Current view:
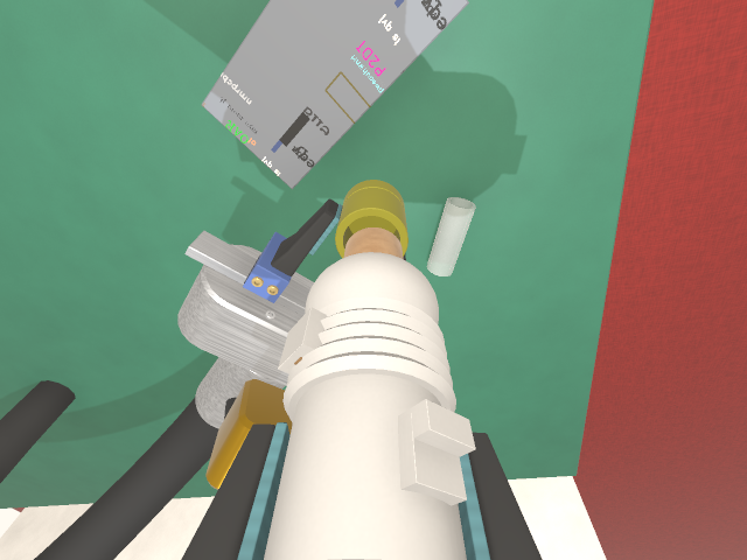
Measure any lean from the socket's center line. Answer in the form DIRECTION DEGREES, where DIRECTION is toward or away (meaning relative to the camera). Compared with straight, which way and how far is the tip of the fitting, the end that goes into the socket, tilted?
toward 2

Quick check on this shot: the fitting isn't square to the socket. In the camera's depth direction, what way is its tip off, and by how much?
Toward the camera, 2°

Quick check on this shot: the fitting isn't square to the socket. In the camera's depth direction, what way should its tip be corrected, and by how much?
Away from the camera, 2°

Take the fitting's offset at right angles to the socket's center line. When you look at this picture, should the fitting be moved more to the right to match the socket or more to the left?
left

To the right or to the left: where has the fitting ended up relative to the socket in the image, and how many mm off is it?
To the right, 1 mm

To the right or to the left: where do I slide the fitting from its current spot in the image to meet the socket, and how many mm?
To the left, 1 mm

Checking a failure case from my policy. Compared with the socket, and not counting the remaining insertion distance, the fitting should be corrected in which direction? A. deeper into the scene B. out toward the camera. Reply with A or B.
A

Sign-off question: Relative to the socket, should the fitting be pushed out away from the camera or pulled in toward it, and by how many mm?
Out away from the camera, 3 mm

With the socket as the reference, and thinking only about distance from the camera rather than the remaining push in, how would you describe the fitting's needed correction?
Further from the camera
